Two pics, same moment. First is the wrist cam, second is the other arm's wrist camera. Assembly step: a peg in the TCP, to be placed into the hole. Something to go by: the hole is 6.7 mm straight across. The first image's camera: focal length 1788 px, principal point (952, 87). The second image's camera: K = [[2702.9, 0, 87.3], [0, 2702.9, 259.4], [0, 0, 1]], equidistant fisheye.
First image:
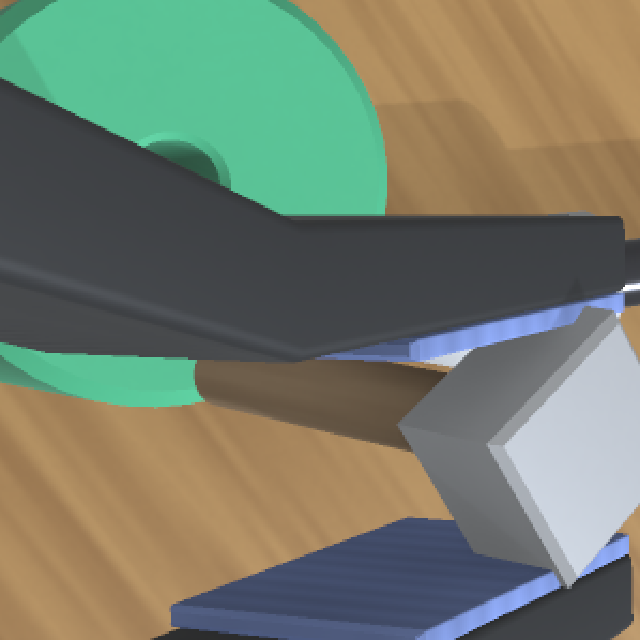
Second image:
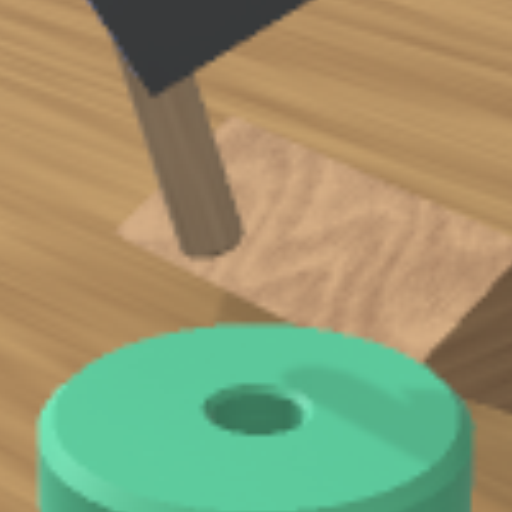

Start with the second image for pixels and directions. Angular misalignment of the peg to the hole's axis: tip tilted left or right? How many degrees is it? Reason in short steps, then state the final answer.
Tip at (214, 248)
10 mm back along its center line: (174, 123)
If it were straight, that would be at (214, 121)
The difference has a component of 39.9 px left
At about 13.9 px/mm, that's 39.9 / 13.9 = 2.9 mm
Its rear end leans asin(2.9 / 10) = 17° that way, so its tip points right
=> right, 17°
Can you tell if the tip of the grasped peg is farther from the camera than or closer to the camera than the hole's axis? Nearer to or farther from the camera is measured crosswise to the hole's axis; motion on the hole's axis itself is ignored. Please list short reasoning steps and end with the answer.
The second image: tip at (214, 248), hole at (258, 408)
The first image: tip at (223, 367), hole at (172, 188)
Let g be the gap along the axis, d the offset away from the second image's camera, and s the offset to the right in the second image
s ≈ -3.1 mm
In the second image it looks 11.7 mm out along the axis: 0.89 g + 0.46 d = 11.7
In the first image it looks 12.1 mm across the axis (down is positive): 0.96 d - 0.29 s = 12.1
Solving: g = 7.1 mm, d = 11.7 mm
=> farther
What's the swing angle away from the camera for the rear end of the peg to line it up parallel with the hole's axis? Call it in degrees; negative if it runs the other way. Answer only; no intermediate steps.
-4
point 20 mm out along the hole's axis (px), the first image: (273, 175)
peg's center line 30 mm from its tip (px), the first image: (539, 436)
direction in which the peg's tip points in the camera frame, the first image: [-0.82, -0.04, 0.57]
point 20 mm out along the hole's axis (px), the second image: (259, 144)
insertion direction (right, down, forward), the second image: [0.02, 0.91, 0.41]
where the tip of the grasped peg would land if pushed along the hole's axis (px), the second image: (215, 336)
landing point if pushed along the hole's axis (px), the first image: (189, 363)
